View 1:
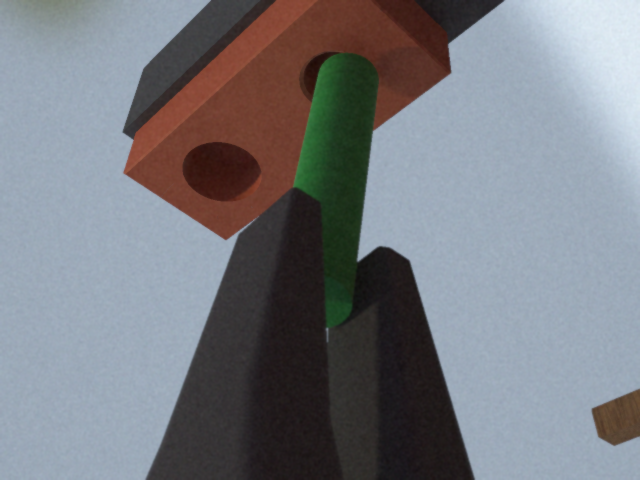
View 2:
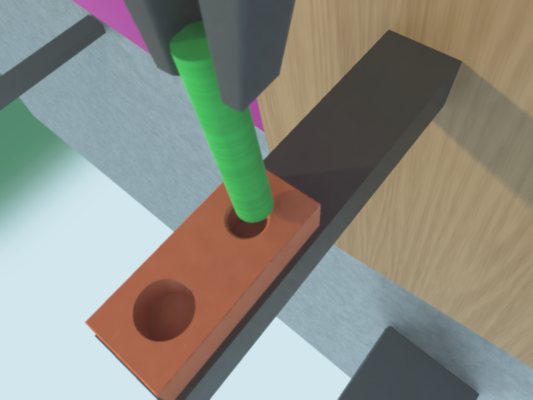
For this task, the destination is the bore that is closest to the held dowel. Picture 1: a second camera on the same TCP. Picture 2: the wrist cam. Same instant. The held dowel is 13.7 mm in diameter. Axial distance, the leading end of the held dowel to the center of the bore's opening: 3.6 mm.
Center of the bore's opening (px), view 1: [334, 81]
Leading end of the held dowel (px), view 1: [348, 79]
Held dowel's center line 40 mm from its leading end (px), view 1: [329, 192]
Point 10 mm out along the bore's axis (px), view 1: [333, 107]
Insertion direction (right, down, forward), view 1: [0.04, -0.72, 0.69]
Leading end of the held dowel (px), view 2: [254, 205]
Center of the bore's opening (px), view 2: [246, 218]
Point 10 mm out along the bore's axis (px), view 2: [243, 204]
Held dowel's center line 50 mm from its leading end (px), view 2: [220, 100]
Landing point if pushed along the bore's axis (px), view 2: [255, 210]
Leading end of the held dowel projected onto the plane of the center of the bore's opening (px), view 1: [348, 70]

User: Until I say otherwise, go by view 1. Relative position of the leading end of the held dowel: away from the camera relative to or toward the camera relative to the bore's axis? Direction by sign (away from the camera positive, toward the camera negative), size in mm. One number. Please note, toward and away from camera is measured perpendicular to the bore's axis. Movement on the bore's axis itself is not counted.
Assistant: -3

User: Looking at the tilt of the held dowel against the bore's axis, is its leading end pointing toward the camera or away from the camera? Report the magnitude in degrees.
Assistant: Away, 3°

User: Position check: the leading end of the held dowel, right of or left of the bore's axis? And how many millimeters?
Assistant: Right, 3 mm

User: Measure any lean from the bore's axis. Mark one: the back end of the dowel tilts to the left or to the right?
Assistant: left
